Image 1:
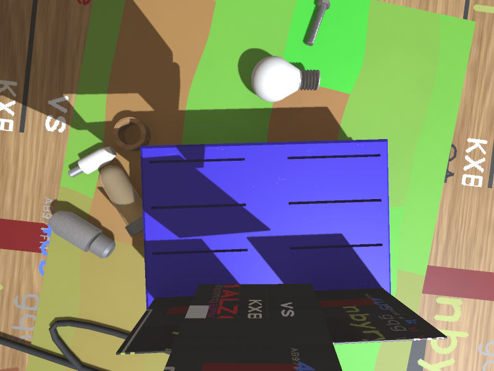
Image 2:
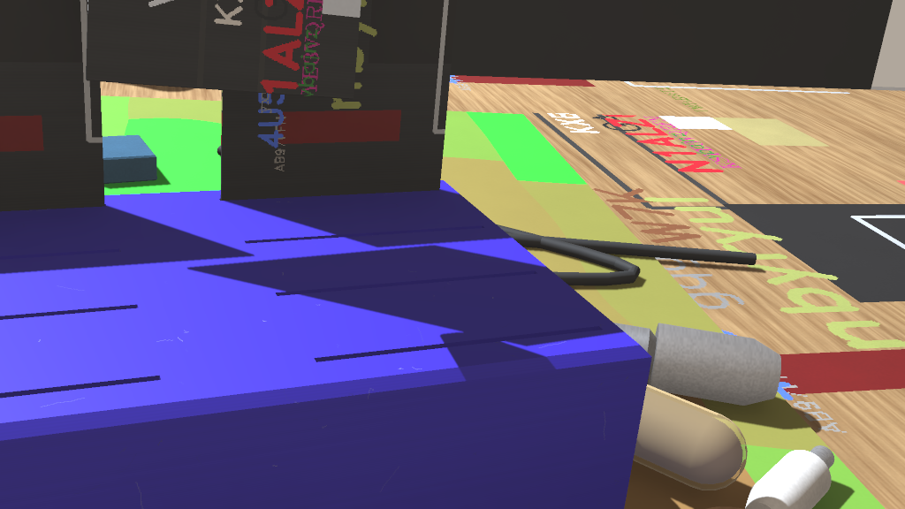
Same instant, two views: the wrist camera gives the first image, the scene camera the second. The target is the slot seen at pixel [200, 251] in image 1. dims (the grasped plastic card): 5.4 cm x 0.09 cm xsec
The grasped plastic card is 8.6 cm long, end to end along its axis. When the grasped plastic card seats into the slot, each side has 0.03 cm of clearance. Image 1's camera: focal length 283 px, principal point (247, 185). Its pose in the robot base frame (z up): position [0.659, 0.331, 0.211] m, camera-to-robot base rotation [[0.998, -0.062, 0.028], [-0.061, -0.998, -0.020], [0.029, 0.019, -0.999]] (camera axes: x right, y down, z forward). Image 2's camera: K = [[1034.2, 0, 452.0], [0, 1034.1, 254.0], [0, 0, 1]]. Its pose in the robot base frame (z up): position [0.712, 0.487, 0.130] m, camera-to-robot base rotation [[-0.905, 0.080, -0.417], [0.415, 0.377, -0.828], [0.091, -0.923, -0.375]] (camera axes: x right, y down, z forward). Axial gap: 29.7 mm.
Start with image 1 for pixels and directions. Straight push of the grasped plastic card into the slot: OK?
No. Swing the grasped plastic card's back end 3° to the right and 10° nearer to the camera, pivoting on its tip. Move the grasped plastic card 30.7 mm to the left and 3.6 mm nearer to the camera. Then push it straight in.
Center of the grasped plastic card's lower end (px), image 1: (254, 284)
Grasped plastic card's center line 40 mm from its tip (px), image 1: (252, 347)
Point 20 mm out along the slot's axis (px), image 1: (194, 261)
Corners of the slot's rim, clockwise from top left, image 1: (154, 252), (246, 248), (246, 251), (154, 254)
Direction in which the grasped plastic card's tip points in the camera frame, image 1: [0.04, -0.18, 0.98]
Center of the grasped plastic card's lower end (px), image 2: (226, 90)
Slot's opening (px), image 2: (370, 234)
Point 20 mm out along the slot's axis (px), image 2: (375, 145)
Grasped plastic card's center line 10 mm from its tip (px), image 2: (229, 40)
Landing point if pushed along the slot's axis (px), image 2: (225, 226)
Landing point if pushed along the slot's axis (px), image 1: (251, 265)
